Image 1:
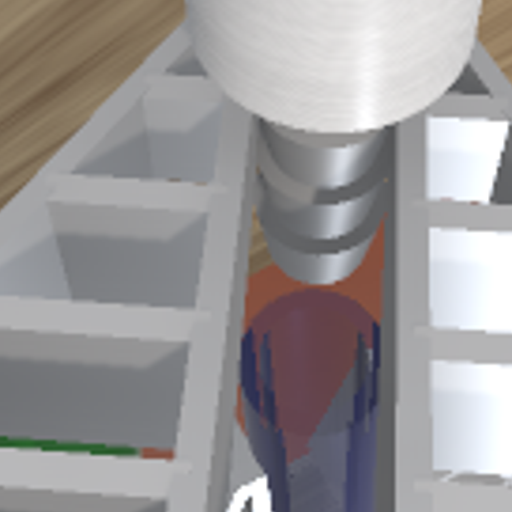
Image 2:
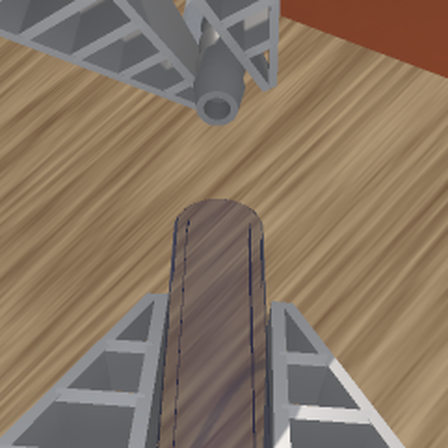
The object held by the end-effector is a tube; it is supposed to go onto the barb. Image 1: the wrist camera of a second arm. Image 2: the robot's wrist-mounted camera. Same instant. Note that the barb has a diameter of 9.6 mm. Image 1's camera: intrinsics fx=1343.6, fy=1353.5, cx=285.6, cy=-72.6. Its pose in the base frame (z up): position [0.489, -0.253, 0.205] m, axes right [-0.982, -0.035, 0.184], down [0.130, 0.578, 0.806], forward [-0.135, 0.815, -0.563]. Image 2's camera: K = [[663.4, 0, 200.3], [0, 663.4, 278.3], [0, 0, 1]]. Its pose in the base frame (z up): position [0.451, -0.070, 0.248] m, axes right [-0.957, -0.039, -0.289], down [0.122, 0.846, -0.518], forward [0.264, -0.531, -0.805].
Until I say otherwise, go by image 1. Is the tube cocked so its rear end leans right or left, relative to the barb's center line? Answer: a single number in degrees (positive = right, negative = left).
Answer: 2
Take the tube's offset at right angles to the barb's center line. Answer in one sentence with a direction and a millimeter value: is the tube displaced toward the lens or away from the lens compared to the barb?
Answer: It is displaced 3 mm away from the lens.
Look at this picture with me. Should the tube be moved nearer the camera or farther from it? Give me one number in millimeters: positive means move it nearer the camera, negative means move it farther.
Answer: +3 mm
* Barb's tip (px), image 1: [317, 238]
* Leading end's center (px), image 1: [313, 358]
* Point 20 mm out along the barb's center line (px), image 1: [310, 355]
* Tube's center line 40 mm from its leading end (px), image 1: [317, 508]
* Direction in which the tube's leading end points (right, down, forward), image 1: [-0.03, -0.66, -0.75]
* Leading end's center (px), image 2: [218, 229]
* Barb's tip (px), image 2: [217, 109]
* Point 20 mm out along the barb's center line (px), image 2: [209, 187]
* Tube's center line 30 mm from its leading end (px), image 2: [214, 403]
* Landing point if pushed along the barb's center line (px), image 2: [226, 119]
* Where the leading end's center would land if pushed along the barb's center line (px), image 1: [323, 204]
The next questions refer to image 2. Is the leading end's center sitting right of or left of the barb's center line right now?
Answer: Right
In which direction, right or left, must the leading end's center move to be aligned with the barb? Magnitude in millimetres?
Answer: Left, 2 mm
